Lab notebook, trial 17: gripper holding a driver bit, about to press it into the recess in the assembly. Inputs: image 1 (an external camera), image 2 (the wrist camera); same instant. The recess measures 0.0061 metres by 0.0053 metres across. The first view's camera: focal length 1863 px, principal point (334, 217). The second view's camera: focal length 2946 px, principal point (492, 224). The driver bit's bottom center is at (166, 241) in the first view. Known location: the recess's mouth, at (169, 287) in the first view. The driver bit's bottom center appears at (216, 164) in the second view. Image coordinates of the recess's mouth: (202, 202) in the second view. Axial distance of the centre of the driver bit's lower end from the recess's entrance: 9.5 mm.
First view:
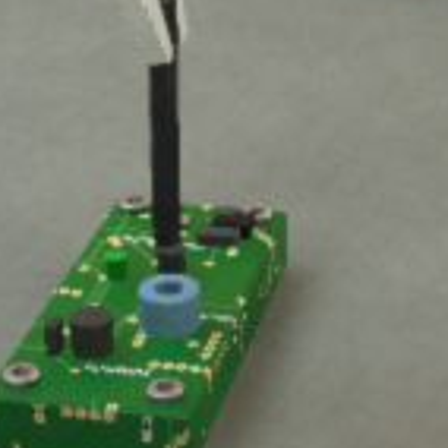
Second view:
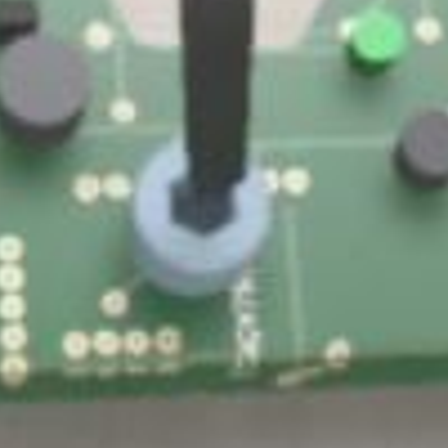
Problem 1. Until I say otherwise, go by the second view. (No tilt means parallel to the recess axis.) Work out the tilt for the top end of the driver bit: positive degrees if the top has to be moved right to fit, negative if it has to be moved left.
+5°
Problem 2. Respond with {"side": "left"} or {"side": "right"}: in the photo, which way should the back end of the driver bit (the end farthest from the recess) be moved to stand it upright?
{"side": "right"}
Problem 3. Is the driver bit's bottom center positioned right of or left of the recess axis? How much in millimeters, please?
0 mm
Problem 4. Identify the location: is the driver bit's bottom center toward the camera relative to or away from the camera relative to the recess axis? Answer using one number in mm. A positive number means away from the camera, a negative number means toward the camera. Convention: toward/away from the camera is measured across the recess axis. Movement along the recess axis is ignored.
0
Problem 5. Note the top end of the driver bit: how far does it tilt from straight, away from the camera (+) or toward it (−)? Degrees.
-5°
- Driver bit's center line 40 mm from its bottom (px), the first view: (162, 48)
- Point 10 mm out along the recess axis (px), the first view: (167, 239)
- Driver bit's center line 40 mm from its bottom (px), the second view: (217, 6)
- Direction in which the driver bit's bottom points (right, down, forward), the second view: [-0.09, 0.24, 0.97]
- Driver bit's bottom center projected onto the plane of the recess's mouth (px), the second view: (203, 200)
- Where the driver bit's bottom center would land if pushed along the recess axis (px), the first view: (168, 286)
